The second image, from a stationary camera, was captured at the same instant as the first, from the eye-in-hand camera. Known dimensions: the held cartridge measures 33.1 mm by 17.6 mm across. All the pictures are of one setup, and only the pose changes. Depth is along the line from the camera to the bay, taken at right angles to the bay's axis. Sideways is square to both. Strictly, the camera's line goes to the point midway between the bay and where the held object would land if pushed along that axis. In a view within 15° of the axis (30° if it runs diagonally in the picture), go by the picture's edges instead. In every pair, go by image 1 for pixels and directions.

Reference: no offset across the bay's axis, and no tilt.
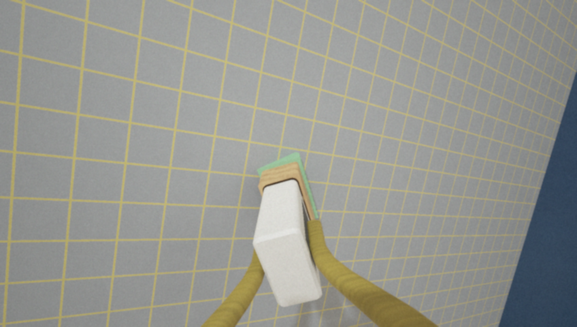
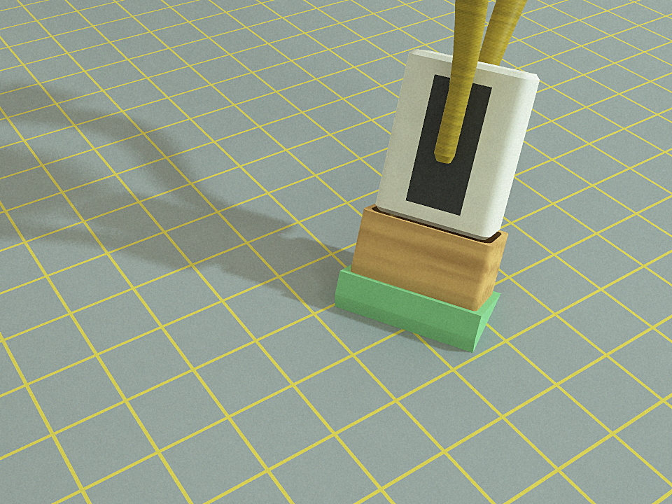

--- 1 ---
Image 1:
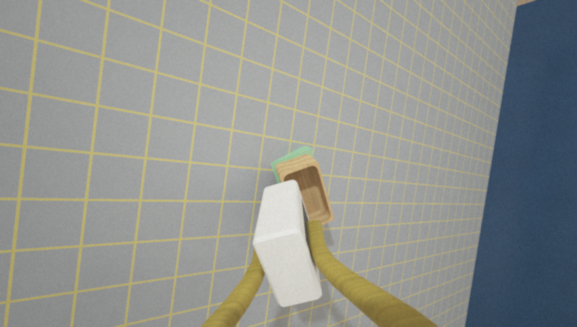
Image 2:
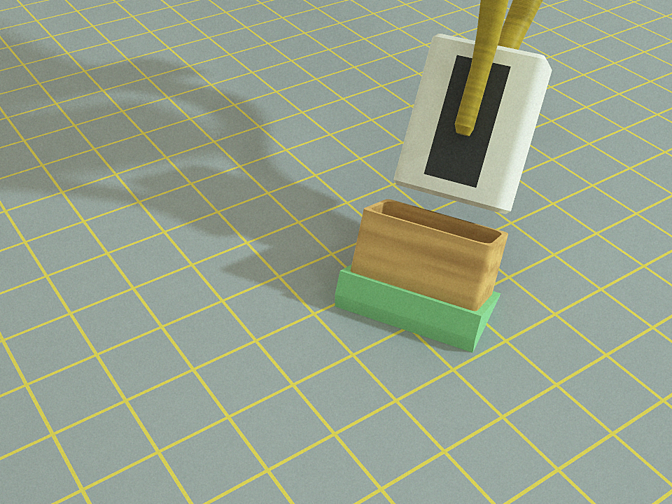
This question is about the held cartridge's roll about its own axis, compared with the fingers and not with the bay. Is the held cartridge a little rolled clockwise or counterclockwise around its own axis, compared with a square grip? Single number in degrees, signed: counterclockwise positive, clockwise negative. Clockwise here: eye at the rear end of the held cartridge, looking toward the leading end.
0.0

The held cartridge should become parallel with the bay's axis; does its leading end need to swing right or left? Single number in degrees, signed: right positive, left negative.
-10.5
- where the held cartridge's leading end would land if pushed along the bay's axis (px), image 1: (287, 206)
